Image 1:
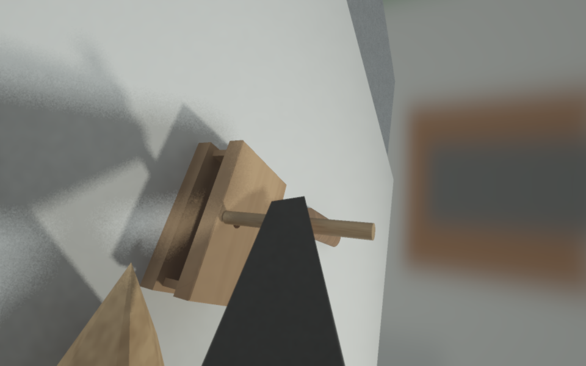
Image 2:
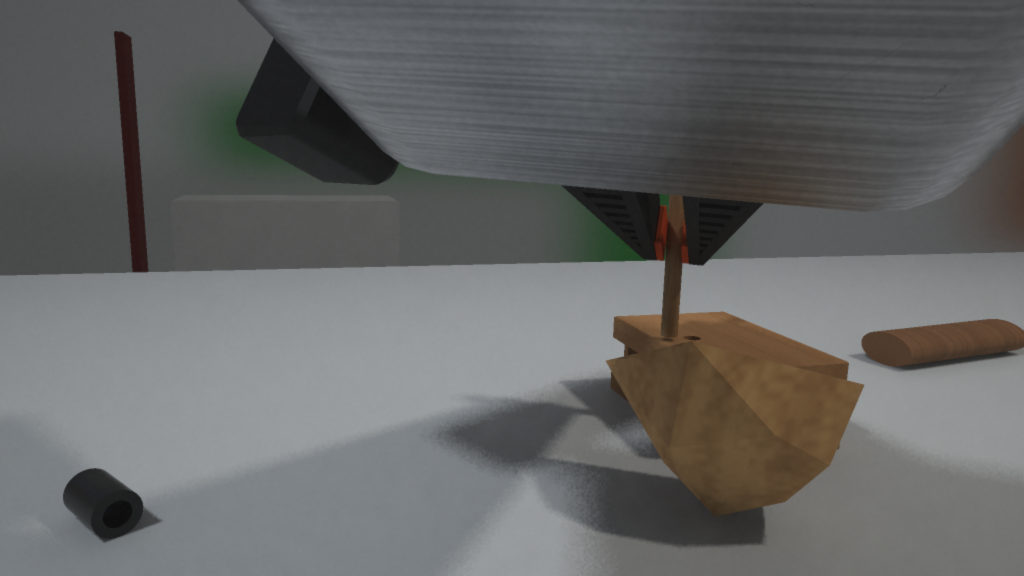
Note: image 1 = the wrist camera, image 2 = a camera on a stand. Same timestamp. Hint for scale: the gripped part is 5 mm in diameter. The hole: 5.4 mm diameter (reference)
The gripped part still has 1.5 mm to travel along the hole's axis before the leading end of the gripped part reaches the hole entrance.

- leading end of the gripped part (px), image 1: (227, 217)
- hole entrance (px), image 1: (237, 221)
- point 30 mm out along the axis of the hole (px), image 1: (304, 228)
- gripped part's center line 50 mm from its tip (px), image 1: (360, 230)
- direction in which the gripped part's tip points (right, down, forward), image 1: [-0.89, -0.02, 0.46]
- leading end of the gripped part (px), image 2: (669, 335)
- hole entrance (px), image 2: (691, 338)
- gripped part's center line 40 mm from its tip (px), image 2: (677, 200)
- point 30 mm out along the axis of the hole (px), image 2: (698, 239)
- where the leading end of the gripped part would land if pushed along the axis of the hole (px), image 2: (668, 340)
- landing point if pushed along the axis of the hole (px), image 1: (224, 217)
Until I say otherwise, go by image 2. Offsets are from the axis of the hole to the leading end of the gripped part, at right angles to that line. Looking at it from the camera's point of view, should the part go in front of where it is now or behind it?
behind
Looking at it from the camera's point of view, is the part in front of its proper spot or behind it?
front
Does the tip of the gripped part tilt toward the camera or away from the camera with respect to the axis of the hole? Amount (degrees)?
0 degrees
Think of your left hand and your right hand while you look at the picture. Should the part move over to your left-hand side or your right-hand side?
It should move over to the right-hand side.
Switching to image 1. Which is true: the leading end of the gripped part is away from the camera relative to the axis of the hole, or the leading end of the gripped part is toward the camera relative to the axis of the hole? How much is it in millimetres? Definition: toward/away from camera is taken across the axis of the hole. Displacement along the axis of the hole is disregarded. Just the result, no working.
toward, 8.2 mm
